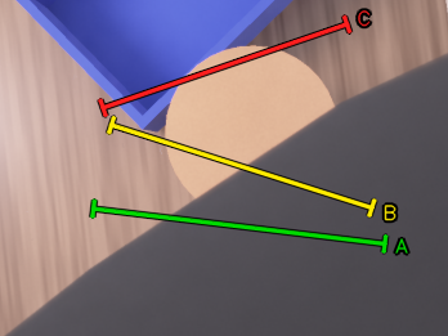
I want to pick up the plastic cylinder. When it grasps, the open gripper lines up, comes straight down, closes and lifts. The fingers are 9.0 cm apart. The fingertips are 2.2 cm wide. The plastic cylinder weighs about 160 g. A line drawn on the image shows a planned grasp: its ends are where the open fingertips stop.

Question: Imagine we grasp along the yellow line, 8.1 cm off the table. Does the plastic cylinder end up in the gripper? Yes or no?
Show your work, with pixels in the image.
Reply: Open fingertips: (111, 125) and (371, 207)
Way in: clear.
The fingers overlap it by 3.6 cm from their tips.
Width at the pads: 4.4 cm
Once gripped, the pads press on it head-on.
Weight: about 160 g
Center of mass: (249, 136), 1.2 cm horizontally from the middle of where it's gripped
The pads can hold that.
Answer: Yes
